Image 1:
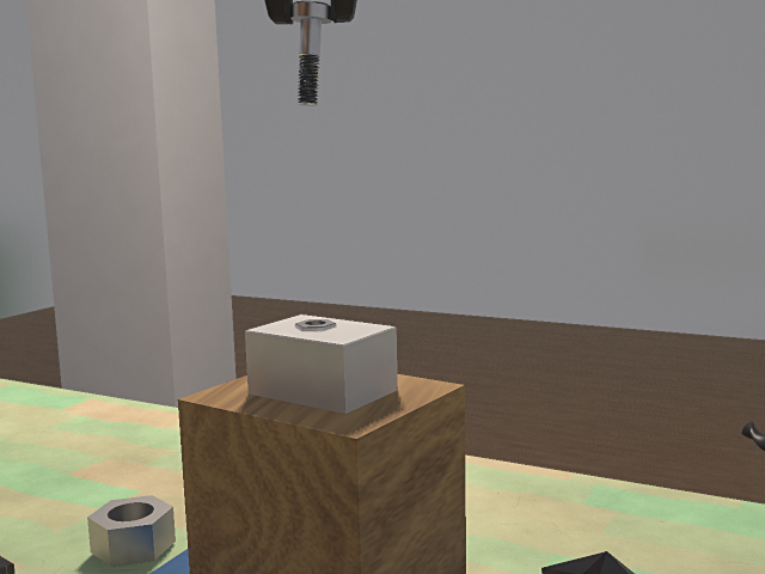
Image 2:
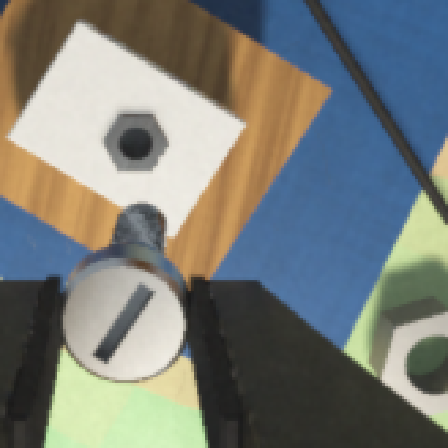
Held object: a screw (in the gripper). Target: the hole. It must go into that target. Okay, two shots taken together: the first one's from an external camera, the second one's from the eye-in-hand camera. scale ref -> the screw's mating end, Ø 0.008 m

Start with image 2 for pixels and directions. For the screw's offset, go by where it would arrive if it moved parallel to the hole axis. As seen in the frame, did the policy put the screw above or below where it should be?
Below

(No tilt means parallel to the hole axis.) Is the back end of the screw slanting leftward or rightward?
It slants leftward.

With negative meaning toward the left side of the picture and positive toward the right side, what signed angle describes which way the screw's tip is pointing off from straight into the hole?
+4°

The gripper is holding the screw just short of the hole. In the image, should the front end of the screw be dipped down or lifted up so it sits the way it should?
down
